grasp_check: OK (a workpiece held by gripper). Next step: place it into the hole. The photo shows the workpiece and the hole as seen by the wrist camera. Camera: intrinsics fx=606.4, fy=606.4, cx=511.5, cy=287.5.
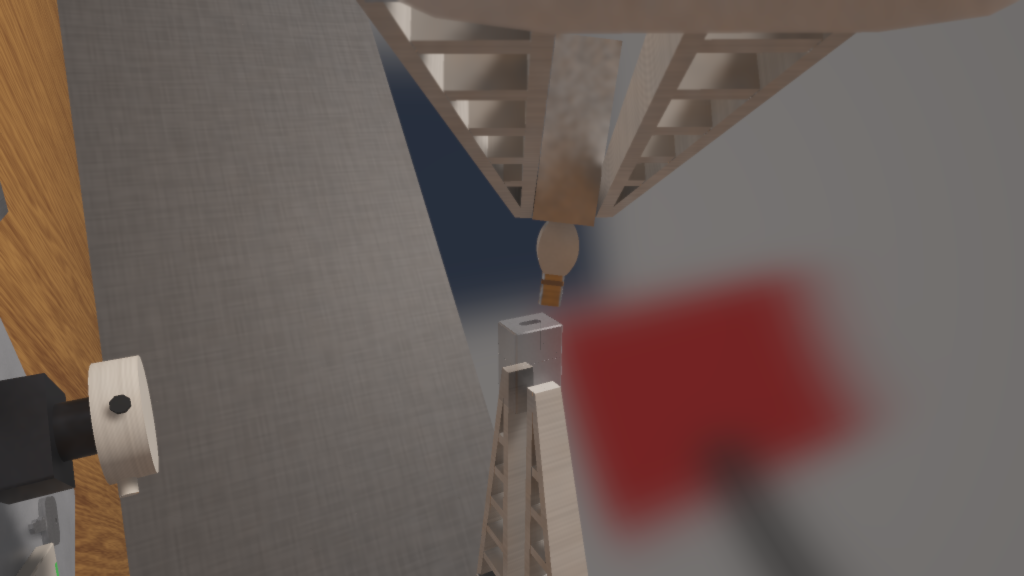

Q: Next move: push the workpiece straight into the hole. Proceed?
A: No. Tilt the workpiece's tail end 7 deg left and 4 deg towards the camera, pivoting on its tip. Twist it 27 deg counterclockwise, as seen from its tail end. Shift the workpiece 5.2 mm left and 6.2 mm away from the camera. Then slide it straight in.
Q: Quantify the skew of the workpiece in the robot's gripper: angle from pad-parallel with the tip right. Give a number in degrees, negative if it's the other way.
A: -7
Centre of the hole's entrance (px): x=530, y=322
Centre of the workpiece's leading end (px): x=549, y=304
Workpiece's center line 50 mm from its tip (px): x=576, y=108
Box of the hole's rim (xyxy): [518, 319, 540, 325]
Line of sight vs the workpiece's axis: 74 deg
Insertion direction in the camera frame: [0.00, 0.95, 0.32]
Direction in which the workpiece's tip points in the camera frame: [-0.12, 0.96, 0.26]
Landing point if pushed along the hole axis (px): x=548, y=331
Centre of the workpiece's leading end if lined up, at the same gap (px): x=530, y=296
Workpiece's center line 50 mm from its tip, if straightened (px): x=552, y=106
